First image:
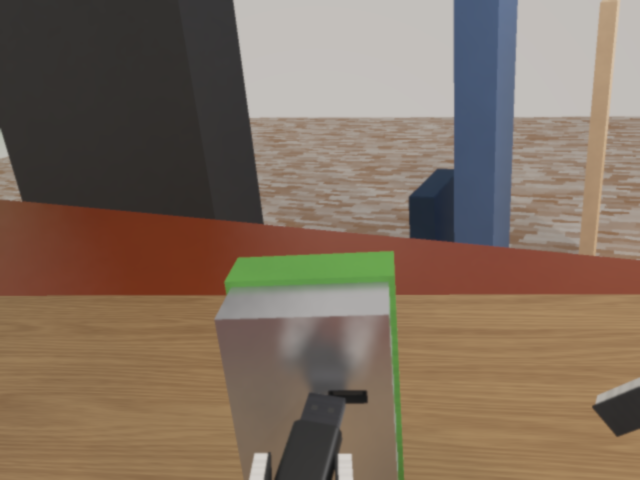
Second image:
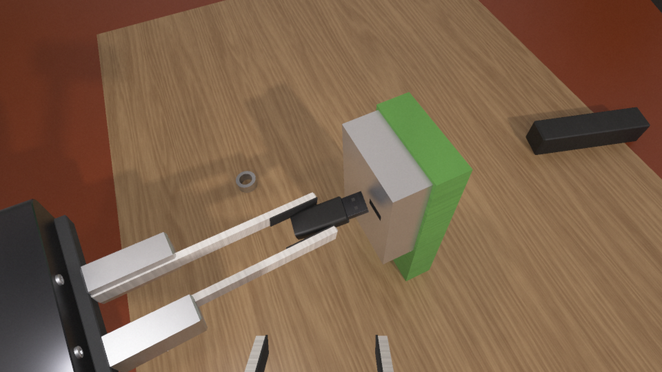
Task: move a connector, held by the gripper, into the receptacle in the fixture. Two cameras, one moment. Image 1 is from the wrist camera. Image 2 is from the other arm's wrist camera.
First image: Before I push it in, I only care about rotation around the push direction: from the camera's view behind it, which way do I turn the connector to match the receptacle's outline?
Counterclockwise
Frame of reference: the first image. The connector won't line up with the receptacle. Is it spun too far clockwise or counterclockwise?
It's spun 4° too far clockwise.
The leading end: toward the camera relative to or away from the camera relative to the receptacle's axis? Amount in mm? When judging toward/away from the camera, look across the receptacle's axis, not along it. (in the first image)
Toward, 0.4 mm
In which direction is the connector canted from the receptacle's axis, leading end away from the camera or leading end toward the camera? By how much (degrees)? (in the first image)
Toward, 15°
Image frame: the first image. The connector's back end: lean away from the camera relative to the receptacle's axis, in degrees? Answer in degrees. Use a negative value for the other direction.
15
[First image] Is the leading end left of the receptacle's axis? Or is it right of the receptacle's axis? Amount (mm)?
Left, 6.5 mm
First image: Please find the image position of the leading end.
(327, 399)
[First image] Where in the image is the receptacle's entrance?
(347, 396)
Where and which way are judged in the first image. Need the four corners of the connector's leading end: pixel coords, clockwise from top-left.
(308, 391), (345, 397), (345, 406), (309, 400)
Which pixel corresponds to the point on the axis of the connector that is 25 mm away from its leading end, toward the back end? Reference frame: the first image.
(306, 468)
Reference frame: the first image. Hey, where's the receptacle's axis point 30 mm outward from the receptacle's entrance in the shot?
(341, 465)
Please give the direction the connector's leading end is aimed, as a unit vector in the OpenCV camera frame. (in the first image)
[0.25, -0.58, 0.77]
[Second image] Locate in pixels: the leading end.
(365, 201)
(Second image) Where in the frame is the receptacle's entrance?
(375, 209)
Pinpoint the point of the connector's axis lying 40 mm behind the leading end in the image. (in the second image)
(298, 226)
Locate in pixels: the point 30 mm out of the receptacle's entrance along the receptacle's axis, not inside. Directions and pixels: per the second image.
(325, 231)
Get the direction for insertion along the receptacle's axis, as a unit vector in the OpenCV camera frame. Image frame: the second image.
[0.90, -0.38, 0.19]
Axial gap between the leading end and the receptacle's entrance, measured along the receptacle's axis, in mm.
2.9 mm
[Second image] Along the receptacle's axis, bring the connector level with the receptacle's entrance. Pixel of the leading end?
(369, 199)
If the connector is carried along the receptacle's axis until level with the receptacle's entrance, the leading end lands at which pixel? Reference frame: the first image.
(328, 393)
